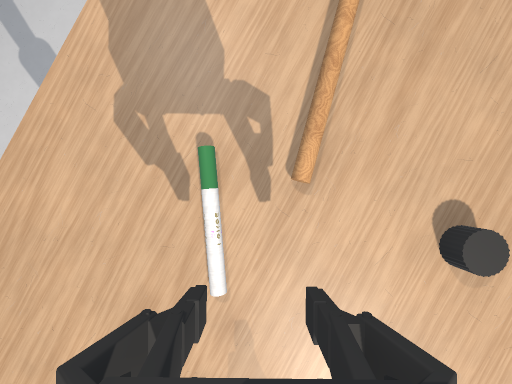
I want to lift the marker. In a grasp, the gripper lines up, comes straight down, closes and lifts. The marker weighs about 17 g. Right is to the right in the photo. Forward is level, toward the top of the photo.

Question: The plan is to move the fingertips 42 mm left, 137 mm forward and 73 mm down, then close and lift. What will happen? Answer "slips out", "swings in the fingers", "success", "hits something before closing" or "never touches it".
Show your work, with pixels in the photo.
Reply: Open fingertips: (179, 127) and (246, 128)
Their height above the table: 4 mm
Way in: clear.
Between the pads: nothing. They close 8 mm to the side of it.
Answer: never touches it

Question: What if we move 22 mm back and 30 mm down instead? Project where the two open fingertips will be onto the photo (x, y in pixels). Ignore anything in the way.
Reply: (215, 312) and (297, 313)

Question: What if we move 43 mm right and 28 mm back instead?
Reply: (272, 346) and (371, 347)

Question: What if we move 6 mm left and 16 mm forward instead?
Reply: (197, 279) and (295, 280)

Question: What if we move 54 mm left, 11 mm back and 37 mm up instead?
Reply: (82, 363) and (212, 364)

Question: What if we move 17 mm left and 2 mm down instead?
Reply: (182, 302) and (279, 303)

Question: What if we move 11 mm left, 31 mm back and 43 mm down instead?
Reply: (204, 315) and (280, 316)

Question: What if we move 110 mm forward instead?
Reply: (206, 136) and (305, 137)
